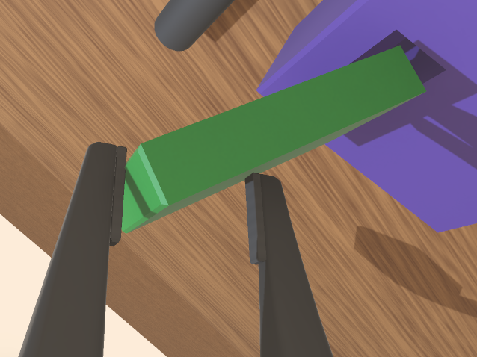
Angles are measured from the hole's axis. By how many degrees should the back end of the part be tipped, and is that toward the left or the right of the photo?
30.7°, toward the right.

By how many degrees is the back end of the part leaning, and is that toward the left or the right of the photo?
30.7°, toward the left.

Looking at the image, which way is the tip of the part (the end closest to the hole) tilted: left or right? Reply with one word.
right

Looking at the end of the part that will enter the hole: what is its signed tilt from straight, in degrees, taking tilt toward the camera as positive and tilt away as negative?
-8.1°

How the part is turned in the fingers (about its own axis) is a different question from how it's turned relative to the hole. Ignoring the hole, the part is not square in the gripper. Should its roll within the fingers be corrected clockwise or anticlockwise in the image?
Clockwise

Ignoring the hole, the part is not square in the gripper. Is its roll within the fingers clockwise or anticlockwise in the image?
Anticlockwise

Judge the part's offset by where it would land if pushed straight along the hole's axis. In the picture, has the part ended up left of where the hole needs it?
No

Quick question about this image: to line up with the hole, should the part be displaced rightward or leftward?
It should be displaced leftward.

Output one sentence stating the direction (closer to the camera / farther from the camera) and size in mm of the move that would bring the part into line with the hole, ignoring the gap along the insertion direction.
Move it 2 mm farther from the camera.
